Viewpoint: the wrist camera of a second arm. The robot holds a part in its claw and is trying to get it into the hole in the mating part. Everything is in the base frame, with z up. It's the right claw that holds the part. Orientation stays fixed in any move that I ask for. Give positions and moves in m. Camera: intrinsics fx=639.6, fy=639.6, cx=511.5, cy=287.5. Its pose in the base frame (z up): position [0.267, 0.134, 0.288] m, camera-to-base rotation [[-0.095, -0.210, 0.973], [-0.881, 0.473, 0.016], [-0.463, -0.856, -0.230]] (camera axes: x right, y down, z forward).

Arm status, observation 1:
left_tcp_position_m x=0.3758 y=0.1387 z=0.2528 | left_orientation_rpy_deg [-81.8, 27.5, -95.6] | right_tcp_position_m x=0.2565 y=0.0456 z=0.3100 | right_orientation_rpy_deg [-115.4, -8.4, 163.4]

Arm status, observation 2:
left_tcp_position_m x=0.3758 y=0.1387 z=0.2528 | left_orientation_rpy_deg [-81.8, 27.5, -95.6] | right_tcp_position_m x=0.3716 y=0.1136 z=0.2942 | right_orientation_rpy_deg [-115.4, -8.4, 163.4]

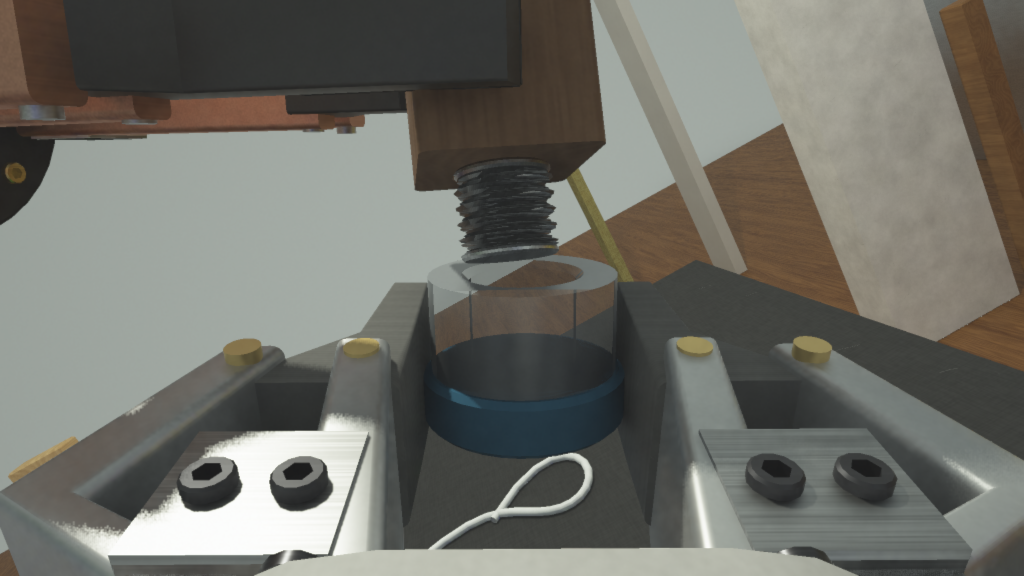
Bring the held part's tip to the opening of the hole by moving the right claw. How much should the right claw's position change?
x=-0.0001 y=-0.0005 z=-0.0030
